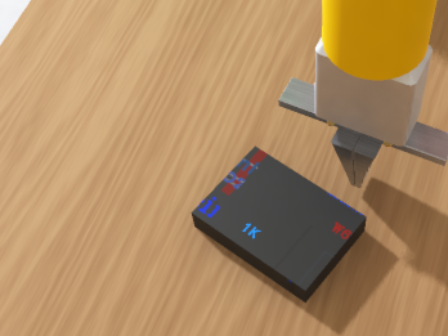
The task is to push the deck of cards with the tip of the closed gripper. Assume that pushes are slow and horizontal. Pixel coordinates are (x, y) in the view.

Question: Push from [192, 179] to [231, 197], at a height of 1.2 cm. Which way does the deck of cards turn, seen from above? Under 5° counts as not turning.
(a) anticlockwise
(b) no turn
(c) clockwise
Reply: b
